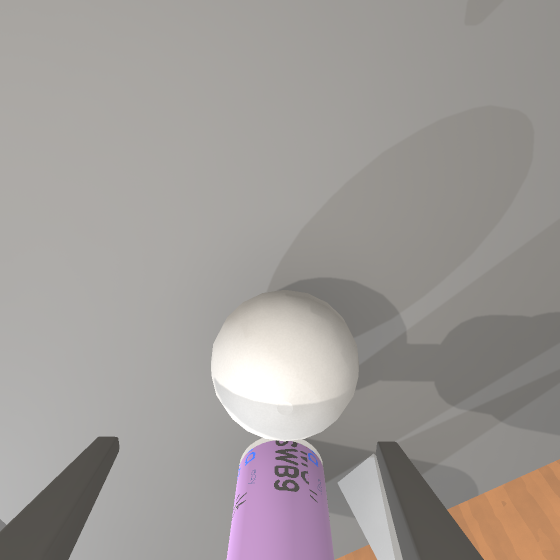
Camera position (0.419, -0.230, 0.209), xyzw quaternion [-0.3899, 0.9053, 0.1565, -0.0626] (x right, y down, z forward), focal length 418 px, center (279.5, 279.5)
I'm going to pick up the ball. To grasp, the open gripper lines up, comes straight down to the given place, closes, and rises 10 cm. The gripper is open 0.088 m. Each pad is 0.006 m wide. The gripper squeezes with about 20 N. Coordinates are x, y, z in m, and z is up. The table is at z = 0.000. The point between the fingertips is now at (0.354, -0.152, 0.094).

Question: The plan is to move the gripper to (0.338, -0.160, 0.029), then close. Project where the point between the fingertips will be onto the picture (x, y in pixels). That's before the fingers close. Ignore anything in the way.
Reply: (291, 363)

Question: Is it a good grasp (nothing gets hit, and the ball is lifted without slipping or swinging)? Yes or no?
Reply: Yes
